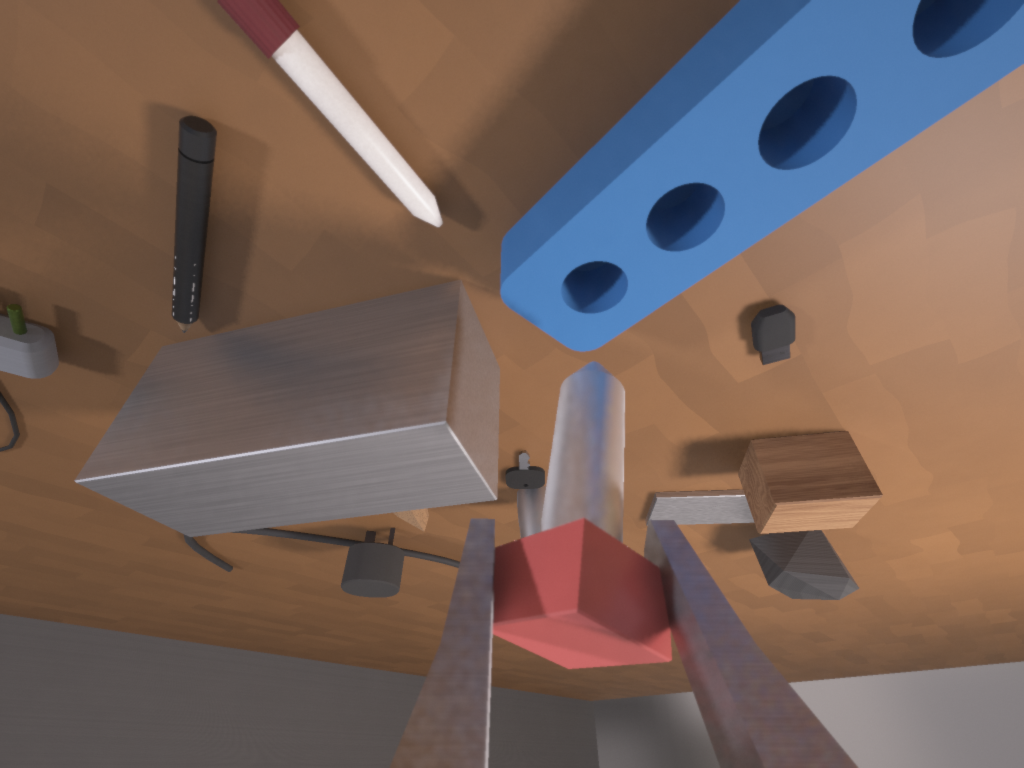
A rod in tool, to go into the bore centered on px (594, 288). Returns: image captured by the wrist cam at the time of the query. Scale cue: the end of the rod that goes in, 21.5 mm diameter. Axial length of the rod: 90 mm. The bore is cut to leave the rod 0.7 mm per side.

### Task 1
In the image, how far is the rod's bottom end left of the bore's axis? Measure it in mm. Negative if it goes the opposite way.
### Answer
4.3
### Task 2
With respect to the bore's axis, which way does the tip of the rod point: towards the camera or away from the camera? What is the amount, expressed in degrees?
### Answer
away, 7°
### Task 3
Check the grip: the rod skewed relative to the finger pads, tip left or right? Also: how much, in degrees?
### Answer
right, 10°
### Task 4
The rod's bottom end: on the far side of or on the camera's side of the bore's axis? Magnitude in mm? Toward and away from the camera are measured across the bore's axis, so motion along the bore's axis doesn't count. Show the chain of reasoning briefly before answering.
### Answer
Tip at [594, 366], bore at [594, 288]
Gap along the axis ≈ 17.0 mm
Pushed straight in, it lands at [589, 333]
Its miss has a component of 42.7 px away from the camera
Scale that way ≈ 2.05 px/mm
Offset = 42.7 / 2.05 = 20.8 mm
=> far side, 20.8 mm
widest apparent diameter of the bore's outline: 68 px
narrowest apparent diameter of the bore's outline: 51 px
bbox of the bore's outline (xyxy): [561, 261, 628, 313]
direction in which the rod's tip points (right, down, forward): [0.17, -0.71, 0.68]
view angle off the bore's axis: 40°
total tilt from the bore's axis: 11°
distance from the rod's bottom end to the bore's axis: 21.2 mm
